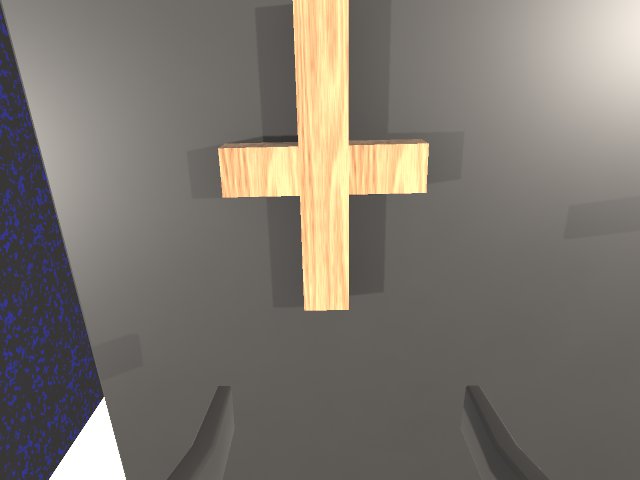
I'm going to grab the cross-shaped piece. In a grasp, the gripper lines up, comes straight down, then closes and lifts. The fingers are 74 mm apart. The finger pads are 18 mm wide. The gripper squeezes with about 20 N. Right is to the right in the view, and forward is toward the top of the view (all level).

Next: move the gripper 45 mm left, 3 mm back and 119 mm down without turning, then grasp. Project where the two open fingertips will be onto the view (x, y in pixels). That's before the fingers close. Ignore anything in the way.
(188, 272) and (320, 272)

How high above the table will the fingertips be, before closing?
9 mm

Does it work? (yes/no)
no
